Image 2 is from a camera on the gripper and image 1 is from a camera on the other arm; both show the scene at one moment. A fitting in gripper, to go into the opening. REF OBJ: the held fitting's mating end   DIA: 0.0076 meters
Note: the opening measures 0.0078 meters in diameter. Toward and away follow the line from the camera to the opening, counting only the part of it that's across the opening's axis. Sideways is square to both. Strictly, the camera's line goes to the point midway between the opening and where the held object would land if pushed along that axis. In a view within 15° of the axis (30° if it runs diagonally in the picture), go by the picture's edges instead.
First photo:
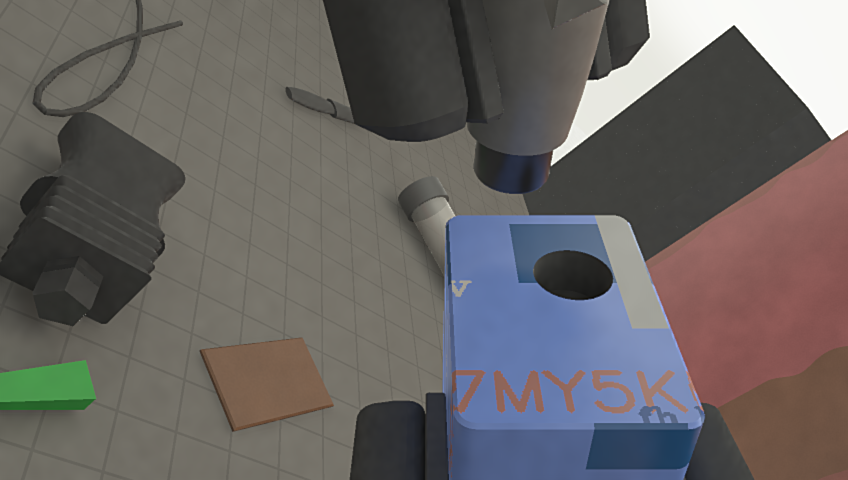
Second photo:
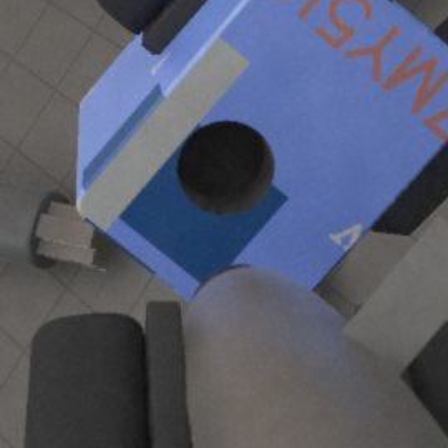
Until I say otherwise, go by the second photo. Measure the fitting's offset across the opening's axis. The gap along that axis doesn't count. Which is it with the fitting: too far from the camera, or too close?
Too far from the camera, 9 mm.
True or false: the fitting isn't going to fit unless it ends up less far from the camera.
True
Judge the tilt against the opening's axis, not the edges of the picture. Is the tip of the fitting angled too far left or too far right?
Too far left
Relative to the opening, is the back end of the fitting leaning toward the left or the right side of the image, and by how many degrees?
Toward the right side, 3 degrees
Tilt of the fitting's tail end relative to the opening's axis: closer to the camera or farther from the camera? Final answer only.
closer
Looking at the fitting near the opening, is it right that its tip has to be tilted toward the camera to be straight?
Yes
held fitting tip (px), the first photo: (510, 172)
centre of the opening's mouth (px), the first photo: (572, 274)
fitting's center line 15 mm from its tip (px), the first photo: (531, 31)
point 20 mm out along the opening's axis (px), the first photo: (602, 86)
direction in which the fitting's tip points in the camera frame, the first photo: [-0.04, 0.75, 0.67]
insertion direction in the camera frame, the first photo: [0.00, 0.80, 0.60]
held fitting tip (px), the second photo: (238, 312)
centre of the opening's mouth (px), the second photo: (225, 168)
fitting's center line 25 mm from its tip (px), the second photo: (309, 444)
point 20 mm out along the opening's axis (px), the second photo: (261, 248)
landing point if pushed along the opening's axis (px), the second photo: (227, 277)
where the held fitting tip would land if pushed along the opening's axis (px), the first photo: (505, 233)
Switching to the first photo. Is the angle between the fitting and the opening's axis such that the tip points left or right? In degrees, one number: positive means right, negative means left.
-3
